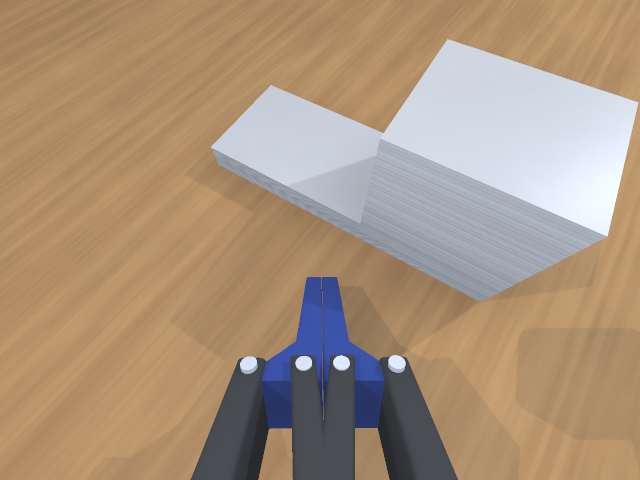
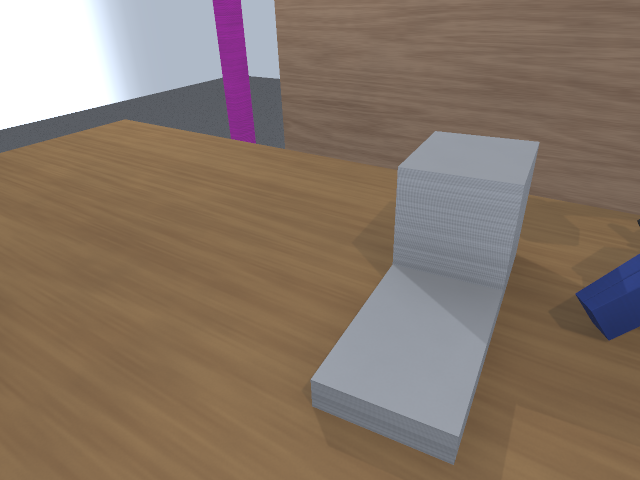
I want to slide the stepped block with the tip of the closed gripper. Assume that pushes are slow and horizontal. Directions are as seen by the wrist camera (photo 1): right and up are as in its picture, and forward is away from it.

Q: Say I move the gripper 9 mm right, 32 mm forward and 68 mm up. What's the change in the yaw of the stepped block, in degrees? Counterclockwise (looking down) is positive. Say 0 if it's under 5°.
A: -30

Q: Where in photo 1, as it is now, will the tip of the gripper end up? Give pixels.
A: (339, 156)

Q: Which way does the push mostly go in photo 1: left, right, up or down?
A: up
